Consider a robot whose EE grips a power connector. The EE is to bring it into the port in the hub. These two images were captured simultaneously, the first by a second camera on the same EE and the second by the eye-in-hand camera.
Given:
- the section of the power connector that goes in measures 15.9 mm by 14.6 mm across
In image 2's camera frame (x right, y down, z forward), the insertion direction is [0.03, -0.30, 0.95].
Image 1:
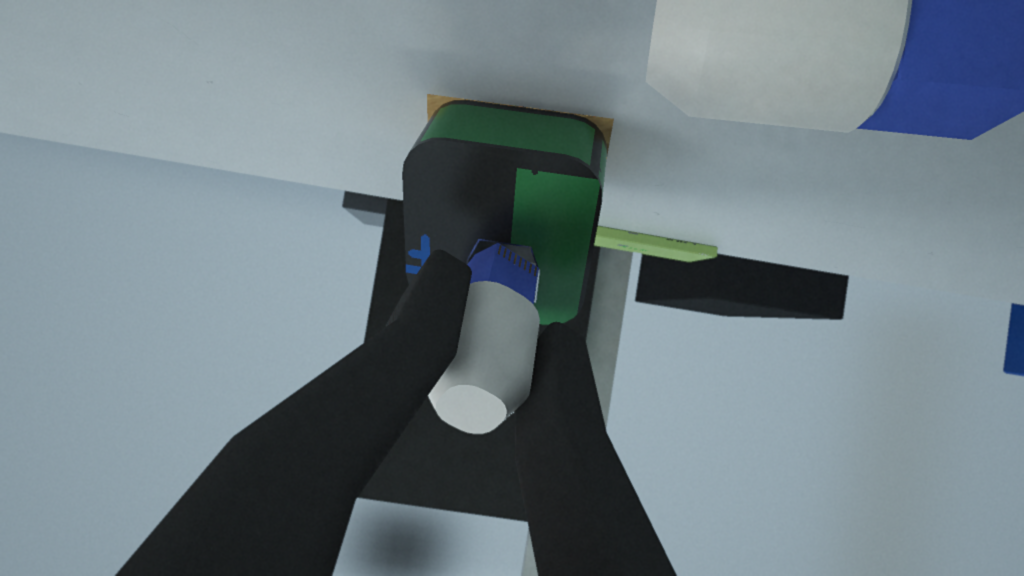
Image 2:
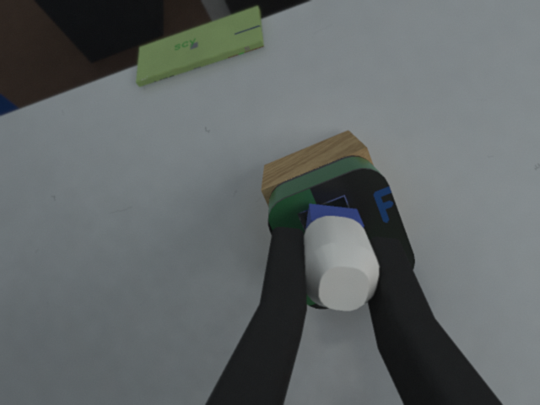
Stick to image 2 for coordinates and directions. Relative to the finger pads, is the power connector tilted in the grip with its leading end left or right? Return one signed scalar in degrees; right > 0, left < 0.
1.7
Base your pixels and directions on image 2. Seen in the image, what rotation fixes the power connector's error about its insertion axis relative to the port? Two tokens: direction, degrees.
anticlockwise 29.1
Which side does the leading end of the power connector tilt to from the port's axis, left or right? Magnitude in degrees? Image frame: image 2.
2.1° right
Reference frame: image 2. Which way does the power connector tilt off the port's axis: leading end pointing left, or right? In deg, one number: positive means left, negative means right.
-2.1
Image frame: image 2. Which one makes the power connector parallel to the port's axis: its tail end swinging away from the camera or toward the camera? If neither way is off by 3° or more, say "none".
none
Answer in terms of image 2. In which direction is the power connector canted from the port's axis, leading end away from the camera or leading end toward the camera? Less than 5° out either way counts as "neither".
neither
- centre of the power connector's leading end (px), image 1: (501, 275)
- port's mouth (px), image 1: (502, 270)
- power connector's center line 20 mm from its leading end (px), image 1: (488, 333)
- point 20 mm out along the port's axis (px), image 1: (486, 327)
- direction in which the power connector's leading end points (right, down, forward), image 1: [0.12, -0.62, 0.78]
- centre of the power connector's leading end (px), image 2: (329, 226)
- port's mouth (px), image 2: (329, 224)
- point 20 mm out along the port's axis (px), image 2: (337, 249)
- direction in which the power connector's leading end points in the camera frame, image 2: [0.06, -0.32, 0.95]
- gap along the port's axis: 1.8 mm
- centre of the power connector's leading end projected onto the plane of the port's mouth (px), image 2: (329, 224)
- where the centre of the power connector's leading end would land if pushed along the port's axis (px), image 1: (502, 270)
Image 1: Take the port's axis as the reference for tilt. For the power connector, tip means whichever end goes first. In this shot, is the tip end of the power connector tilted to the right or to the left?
It's tilted to the left.
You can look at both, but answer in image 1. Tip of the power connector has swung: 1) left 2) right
1
